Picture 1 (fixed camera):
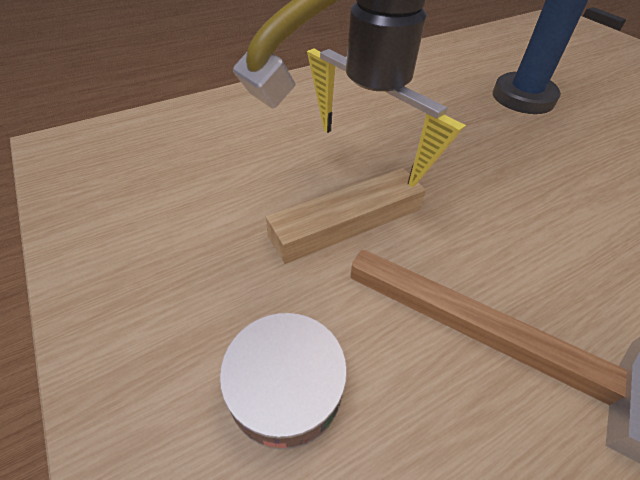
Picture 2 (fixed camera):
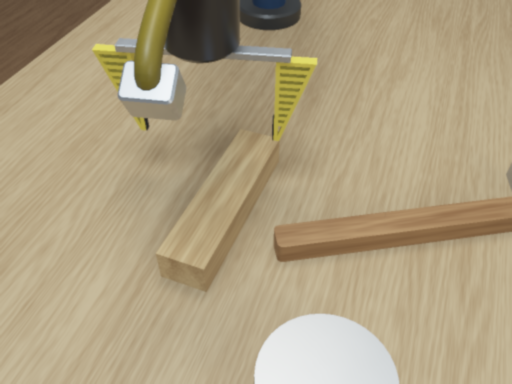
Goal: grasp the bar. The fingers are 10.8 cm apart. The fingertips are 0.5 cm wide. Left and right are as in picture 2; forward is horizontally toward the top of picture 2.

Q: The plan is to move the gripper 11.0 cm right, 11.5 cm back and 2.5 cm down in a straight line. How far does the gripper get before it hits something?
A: All the way
